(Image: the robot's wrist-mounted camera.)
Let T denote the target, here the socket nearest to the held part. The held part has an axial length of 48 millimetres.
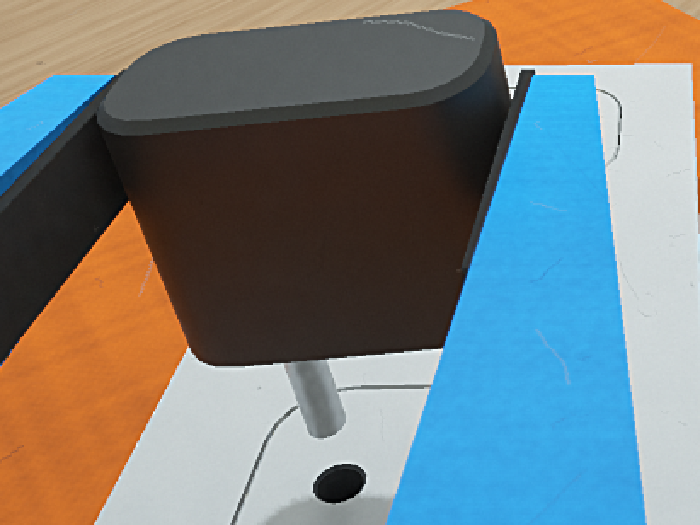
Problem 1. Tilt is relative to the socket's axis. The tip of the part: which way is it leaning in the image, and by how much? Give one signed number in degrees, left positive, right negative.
-8°
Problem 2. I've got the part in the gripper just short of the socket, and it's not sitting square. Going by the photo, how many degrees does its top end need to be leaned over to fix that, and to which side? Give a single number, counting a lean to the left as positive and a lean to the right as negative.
-8°
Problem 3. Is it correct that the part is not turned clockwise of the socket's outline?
No
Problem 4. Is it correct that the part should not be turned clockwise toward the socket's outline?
Yes
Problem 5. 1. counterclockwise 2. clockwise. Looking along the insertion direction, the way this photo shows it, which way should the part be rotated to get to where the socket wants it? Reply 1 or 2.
1
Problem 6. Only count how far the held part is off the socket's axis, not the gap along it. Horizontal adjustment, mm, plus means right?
0.7 mm
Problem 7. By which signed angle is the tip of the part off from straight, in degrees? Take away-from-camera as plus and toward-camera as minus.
+3°
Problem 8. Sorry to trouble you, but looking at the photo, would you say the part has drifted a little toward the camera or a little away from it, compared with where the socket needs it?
away
